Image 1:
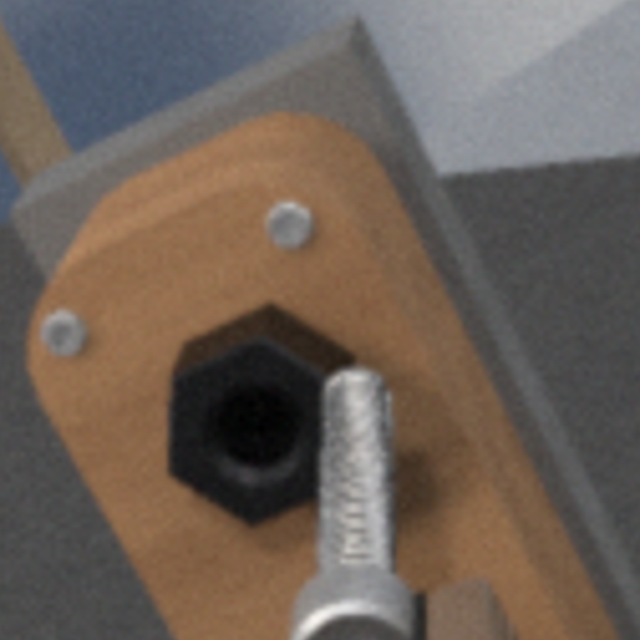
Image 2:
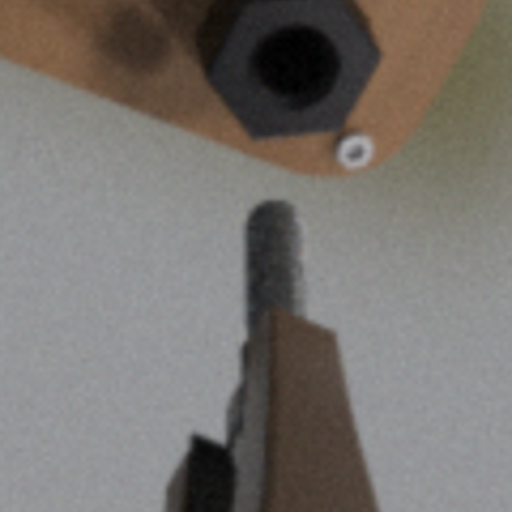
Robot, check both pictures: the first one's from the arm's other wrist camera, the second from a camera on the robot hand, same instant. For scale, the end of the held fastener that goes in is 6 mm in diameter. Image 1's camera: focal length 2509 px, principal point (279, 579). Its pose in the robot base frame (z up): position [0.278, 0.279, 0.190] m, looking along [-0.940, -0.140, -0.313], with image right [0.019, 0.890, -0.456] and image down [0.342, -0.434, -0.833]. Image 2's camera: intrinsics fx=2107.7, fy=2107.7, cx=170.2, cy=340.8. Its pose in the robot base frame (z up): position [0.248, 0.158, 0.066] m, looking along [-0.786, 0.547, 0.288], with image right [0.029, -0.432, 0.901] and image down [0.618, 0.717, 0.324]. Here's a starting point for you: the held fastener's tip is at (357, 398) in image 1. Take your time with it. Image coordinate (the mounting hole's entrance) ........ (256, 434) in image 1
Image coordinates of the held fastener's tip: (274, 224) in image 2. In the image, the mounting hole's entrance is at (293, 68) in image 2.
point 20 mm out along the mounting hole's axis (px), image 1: (233, 515)
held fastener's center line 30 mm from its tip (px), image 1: (356, 570)
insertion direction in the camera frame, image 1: [0.09, -0.39, 0.92]
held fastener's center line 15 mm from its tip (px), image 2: (276, 293)
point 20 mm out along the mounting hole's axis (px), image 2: (320, 156)
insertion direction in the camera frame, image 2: [-0.08, -0.53, 0.84]
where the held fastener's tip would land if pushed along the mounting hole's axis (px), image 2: (261, 172)
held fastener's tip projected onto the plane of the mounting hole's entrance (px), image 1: (364, 356)
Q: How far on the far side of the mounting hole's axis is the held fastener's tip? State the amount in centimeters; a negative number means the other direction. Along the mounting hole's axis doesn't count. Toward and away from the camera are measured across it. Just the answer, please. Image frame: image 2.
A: 1.1
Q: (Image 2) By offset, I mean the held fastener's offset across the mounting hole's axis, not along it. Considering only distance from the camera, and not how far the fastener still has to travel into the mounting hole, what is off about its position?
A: It is too far from the camera
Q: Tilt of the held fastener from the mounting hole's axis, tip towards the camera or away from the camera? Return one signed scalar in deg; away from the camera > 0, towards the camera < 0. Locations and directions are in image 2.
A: 4
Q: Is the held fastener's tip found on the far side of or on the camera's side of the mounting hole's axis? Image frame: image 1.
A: camera's side
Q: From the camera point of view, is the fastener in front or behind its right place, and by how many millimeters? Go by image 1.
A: In front, 9 mm
